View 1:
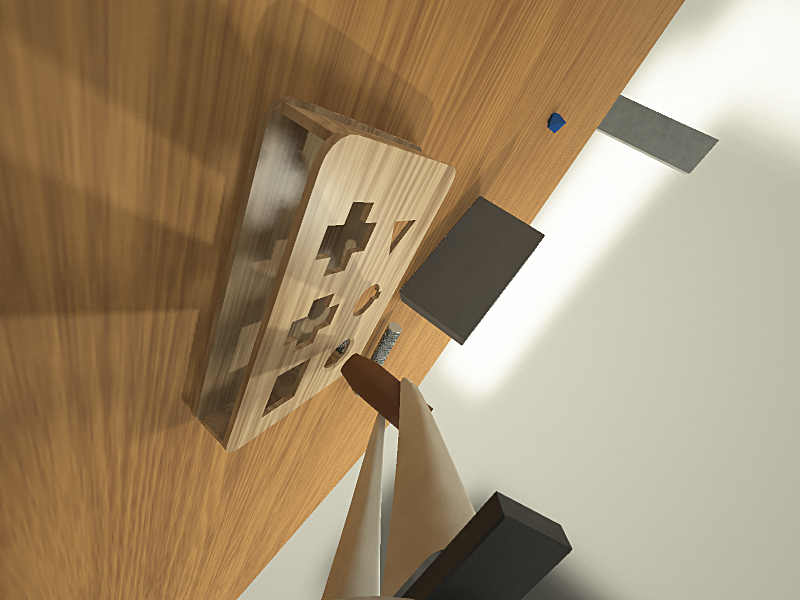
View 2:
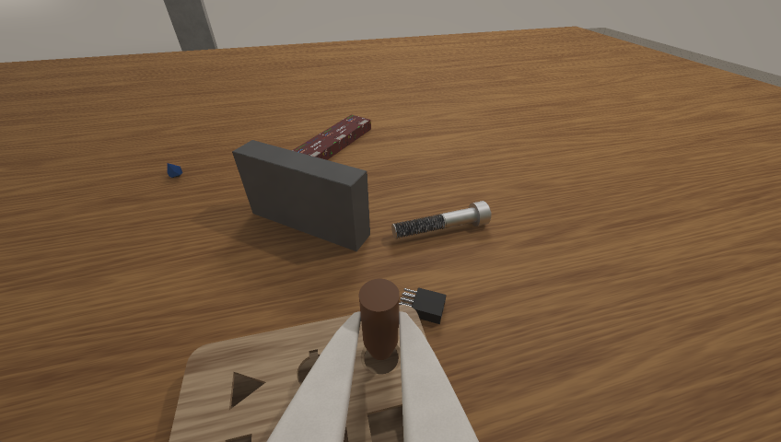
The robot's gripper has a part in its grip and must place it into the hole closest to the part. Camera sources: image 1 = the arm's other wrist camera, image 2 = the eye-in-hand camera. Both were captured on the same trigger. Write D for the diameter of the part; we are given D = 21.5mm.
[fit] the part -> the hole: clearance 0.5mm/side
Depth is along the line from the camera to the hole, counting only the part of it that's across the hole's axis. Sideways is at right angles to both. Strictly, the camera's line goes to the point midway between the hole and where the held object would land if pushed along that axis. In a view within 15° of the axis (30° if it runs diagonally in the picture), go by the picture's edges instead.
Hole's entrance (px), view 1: (339, 355)
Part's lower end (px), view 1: (349, 362)
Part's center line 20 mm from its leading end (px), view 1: (374, 383)
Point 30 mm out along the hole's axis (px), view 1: (376, 386)
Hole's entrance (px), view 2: (381, 356)
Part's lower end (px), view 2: (381, 349)
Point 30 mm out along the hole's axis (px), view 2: (380, 330)
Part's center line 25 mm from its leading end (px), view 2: (380, 327)
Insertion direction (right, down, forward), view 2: [0.00, 0.76, 0.65]
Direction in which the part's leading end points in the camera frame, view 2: [0.00, 0.77, 0.64]
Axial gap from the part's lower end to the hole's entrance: 7.7 mm
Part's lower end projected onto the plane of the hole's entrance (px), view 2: (381, 355)
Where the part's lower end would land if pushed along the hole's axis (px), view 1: (339, 354)
